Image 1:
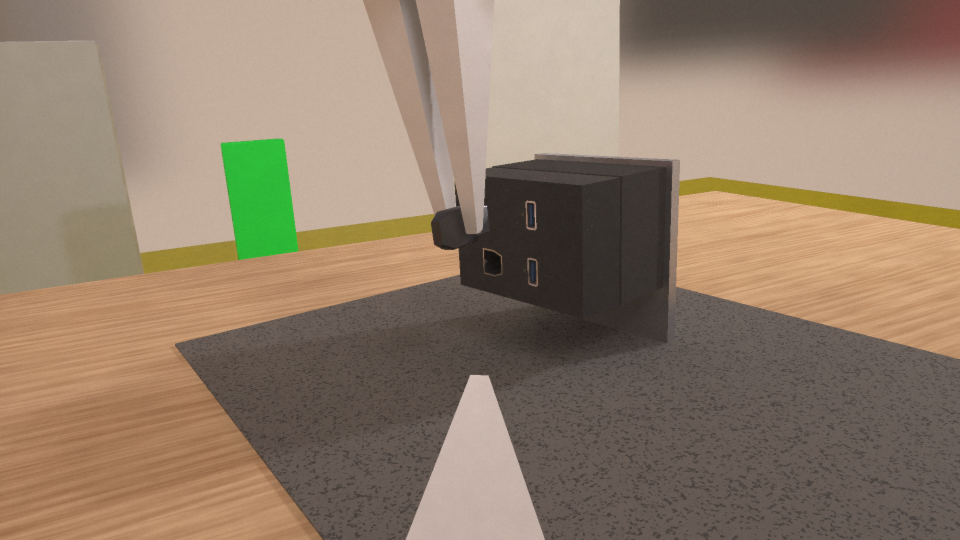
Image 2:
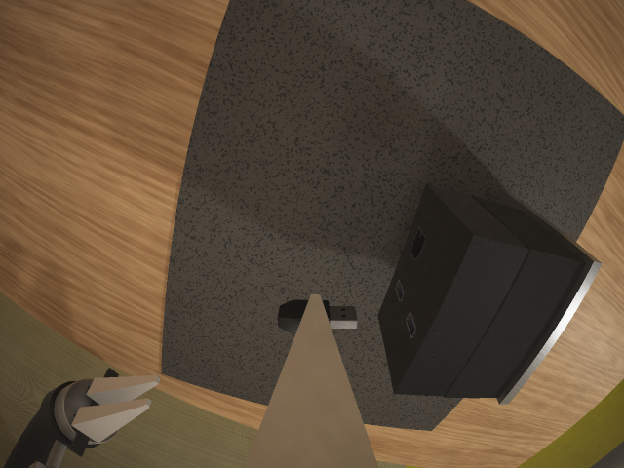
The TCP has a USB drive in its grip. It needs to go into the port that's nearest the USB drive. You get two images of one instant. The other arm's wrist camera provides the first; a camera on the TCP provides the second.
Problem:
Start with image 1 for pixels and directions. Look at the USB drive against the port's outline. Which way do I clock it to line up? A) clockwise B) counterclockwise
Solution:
A

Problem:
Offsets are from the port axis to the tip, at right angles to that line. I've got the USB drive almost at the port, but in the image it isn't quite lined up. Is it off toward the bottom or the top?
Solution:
top

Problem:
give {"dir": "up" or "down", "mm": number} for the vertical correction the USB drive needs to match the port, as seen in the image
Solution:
{"dir": "down", "mm": 4}

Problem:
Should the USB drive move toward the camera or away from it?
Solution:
toward

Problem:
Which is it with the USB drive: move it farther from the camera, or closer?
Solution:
Move it closer to the camera, 1 mm.

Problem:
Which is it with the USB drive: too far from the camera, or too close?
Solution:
Too far from the camera, 1 mm.

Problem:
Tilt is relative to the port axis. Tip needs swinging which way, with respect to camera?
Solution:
Toward the camera.

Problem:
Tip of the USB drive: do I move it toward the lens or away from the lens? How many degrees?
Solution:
Toward the lens, 11°

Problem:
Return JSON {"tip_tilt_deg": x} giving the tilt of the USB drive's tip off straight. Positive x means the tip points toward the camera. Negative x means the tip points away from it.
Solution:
{"tip_tilt_deg": -11}

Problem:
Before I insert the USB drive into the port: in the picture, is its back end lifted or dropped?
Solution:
Dropped

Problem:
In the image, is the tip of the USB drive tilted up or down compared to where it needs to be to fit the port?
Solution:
up
